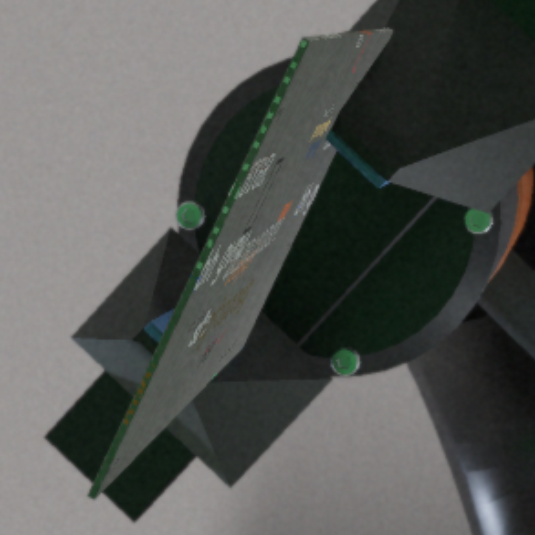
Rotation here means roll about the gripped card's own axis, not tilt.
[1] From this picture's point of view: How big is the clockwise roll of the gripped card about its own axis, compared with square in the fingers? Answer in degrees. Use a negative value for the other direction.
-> -17
